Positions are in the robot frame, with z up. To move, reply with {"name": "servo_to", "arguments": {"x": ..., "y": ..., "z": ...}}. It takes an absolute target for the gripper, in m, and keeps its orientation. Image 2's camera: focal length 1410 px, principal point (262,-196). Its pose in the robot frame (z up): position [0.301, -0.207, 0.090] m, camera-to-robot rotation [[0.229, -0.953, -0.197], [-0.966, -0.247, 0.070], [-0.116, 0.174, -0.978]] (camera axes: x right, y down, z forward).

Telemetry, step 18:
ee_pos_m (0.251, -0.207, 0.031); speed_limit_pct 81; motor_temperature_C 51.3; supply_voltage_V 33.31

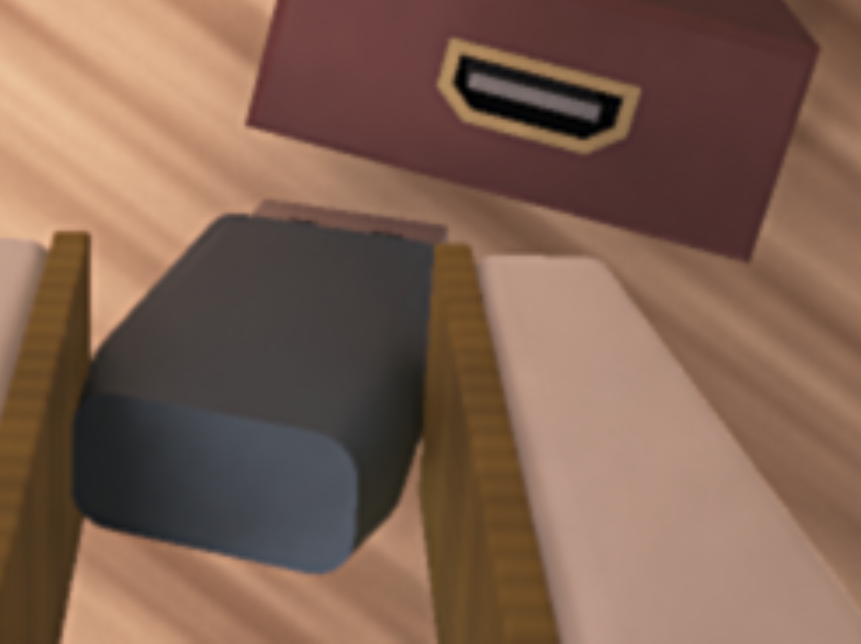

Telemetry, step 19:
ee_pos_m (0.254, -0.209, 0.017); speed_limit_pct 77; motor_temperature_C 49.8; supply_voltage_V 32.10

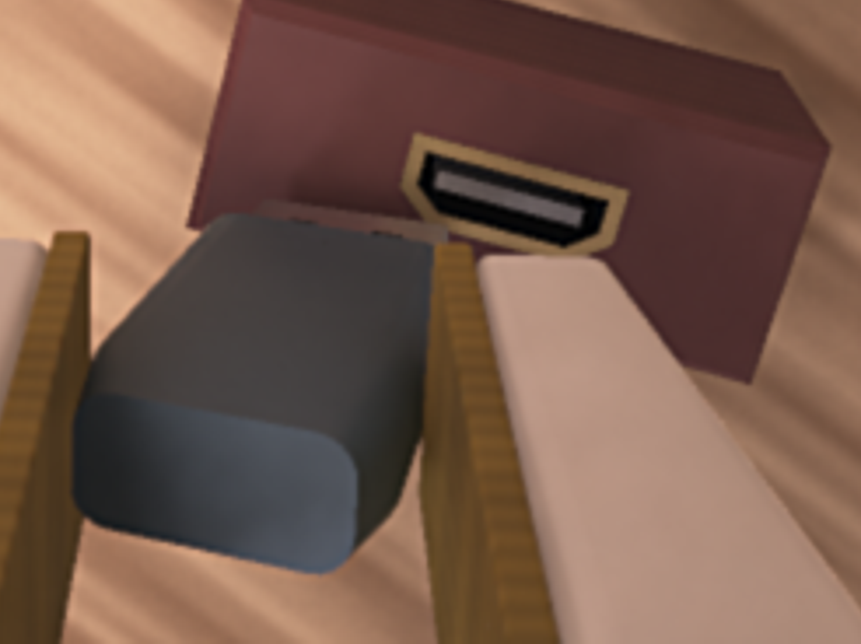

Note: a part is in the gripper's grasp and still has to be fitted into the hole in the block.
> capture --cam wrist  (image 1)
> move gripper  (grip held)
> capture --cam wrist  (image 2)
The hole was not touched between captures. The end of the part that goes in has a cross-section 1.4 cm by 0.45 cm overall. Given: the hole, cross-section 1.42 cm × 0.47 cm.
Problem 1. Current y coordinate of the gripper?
-0.209
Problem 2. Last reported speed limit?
77%
